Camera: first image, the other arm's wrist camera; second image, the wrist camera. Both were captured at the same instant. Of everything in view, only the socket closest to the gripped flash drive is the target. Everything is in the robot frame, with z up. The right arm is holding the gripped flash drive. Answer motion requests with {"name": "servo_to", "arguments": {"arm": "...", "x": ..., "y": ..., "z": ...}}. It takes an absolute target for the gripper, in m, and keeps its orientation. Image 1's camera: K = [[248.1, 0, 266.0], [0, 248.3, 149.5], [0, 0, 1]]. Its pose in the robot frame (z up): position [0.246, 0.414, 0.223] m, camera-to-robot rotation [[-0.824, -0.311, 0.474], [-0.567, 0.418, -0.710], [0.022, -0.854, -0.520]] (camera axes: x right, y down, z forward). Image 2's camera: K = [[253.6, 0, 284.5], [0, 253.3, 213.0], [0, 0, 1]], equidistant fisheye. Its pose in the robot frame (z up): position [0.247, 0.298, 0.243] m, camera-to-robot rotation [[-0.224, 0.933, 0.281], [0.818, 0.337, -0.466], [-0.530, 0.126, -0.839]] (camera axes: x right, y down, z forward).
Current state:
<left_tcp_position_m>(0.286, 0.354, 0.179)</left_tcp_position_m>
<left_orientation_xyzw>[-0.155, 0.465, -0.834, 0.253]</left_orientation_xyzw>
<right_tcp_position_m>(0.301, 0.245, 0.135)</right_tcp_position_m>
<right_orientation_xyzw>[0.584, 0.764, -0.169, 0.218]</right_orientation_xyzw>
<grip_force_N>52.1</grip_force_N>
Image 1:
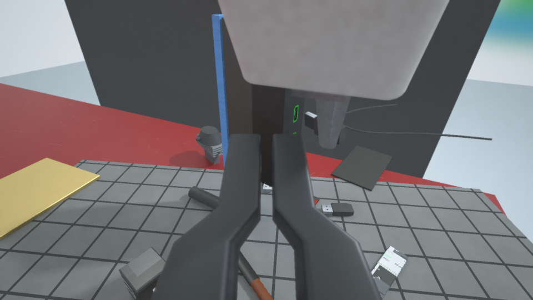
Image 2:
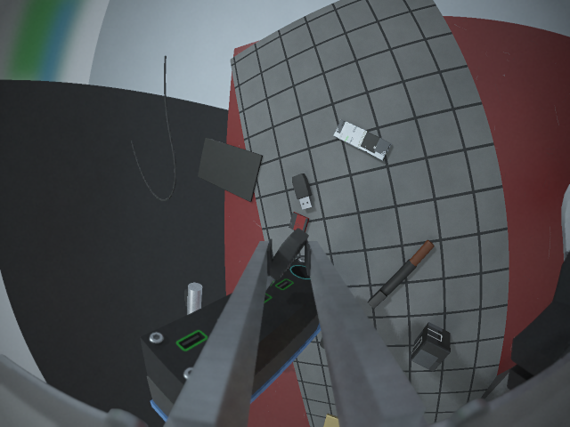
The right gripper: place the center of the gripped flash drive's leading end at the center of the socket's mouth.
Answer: {"name": "servo_to", "arguments": {"arm": "right", "x": 0.311, "y": 0.244, "z": 0.136}}
